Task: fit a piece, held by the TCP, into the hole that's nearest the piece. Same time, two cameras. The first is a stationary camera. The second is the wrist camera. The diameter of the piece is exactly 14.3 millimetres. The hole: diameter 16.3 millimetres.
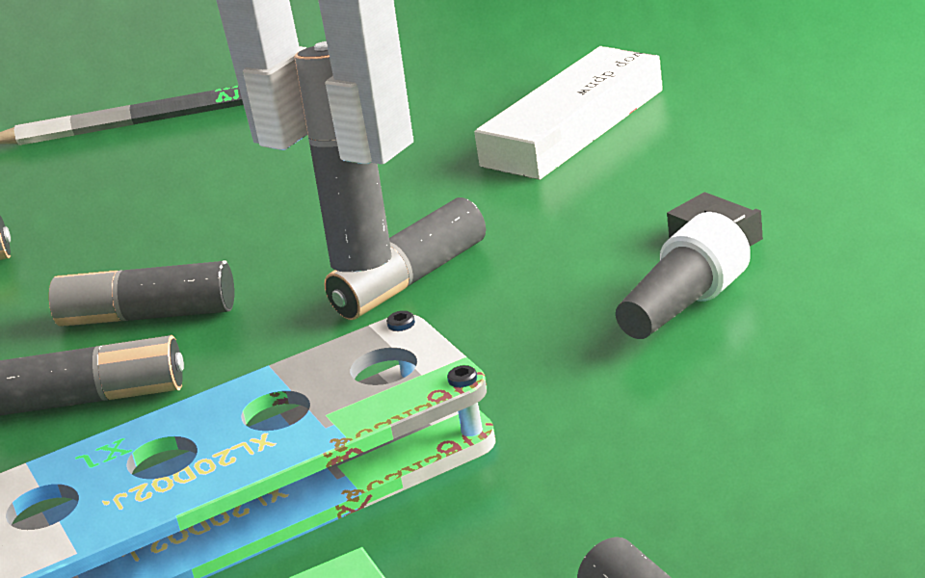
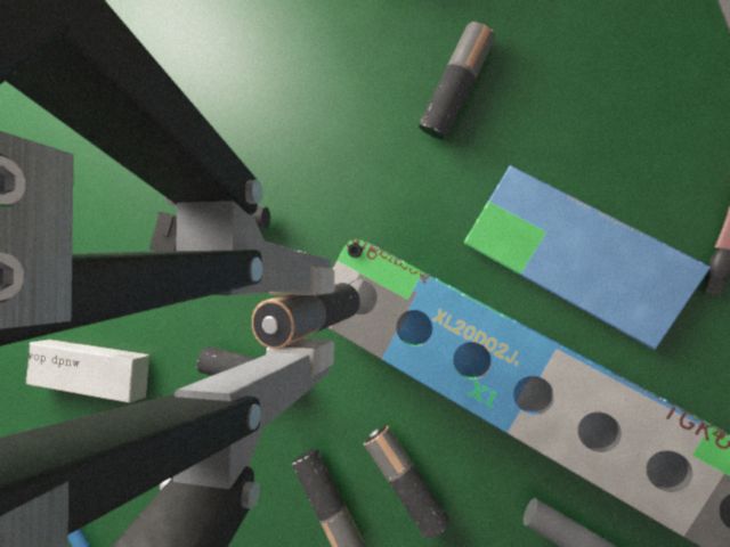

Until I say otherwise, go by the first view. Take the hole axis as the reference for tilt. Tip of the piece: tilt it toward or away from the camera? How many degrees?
Away, 10°

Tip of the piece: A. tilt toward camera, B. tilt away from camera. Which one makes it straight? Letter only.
B

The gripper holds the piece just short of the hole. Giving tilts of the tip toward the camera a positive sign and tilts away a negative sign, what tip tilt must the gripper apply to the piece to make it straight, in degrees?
-10°

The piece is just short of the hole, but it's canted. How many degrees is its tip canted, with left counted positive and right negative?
+2°

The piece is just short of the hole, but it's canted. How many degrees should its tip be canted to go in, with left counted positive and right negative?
-2°
